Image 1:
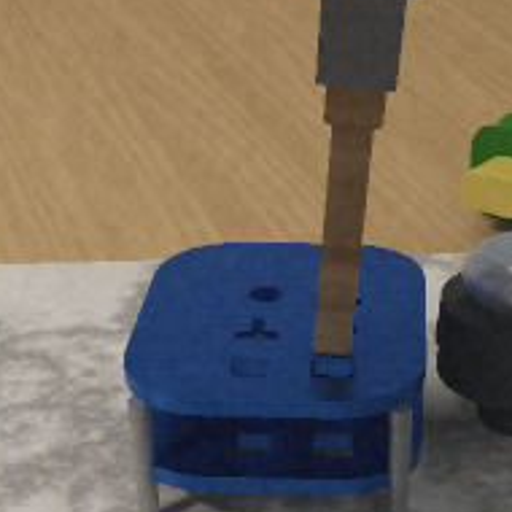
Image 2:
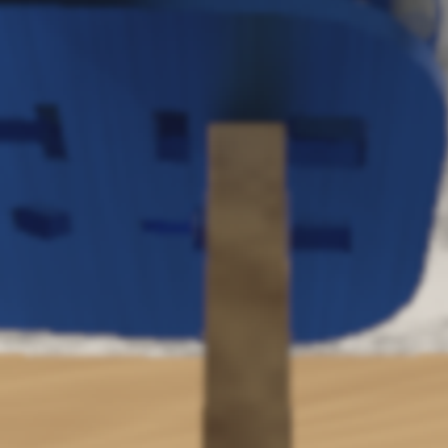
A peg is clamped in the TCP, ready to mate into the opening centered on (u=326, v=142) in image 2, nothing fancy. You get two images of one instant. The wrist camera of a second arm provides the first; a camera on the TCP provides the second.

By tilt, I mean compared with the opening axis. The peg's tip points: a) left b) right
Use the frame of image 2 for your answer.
a

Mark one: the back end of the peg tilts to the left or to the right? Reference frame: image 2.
right

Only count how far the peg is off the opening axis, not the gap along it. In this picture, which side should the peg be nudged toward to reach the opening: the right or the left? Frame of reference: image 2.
It should be nudged toward the right.

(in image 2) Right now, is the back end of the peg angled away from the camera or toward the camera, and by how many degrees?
Toward the camera, 5 degrees

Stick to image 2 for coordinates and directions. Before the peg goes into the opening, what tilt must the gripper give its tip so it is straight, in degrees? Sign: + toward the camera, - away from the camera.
+5°
